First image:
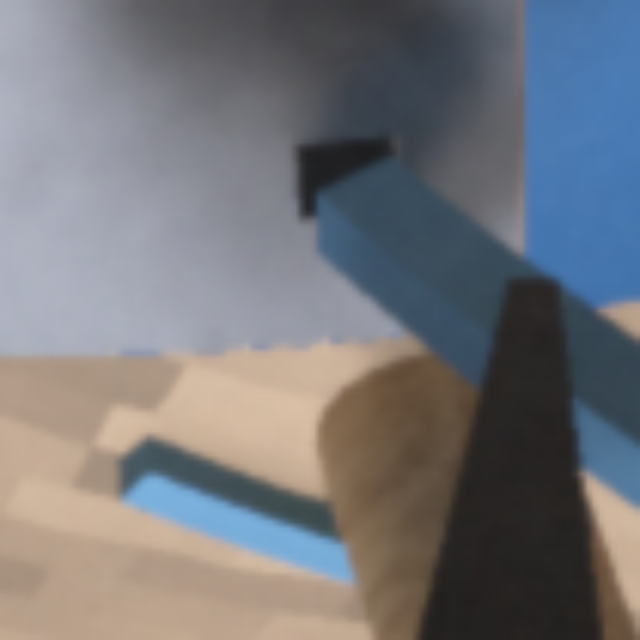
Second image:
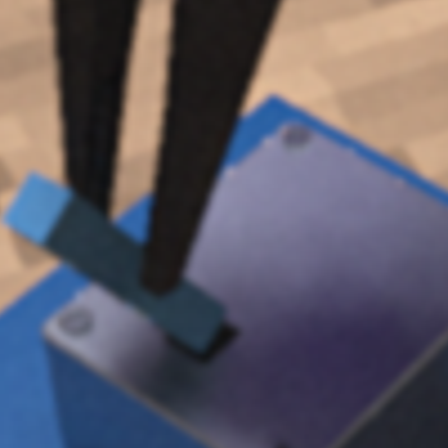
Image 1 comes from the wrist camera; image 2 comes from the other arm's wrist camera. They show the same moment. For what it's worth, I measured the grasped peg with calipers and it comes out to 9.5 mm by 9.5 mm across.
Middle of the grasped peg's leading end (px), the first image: (355, 205)
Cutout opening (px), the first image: (348, 180)
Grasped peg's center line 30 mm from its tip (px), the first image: (570, 375)
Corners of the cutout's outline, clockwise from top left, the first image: (296, 147), (394, 139), (398, 210), (303, 219)
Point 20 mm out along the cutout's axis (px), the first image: (379, 301)
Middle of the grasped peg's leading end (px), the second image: (196, 320)
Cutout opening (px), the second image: (202, 334)
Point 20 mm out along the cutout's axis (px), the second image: (197, 258)
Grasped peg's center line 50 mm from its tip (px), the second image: (43, 211)
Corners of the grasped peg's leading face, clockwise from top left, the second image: (191, 288), (228, 308), (201, 353), (164, 332)
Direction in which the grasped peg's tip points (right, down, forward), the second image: [0.40, 0.25, 0.88]
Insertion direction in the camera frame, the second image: [-0.02, 0.59, 0.81]
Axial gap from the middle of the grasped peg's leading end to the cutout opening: 3.2 mm
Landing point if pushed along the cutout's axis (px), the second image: (197, 332)
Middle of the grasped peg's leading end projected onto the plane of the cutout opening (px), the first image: (350, 188)

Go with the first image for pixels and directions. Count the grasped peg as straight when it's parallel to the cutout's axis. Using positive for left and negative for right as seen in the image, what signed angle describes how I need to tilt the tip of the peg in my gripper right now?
-29°

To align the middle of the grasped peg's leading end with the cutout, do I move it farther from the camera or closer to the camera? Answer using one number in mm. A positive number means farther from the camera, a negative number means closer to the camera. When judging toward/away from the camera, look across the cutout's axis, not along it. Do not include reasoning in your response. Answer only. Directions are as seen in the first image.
-1.1

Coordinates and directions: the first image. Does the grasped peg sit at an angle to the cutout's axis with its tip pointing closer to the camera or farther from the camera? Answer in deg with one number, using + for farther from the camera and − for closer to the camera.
-13

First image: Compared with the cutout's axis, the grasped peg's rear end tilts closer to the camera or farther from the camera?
Farther

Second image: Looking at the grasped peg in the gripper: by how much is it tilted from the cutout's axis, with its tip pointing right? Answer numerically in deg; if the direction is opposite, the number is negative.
27
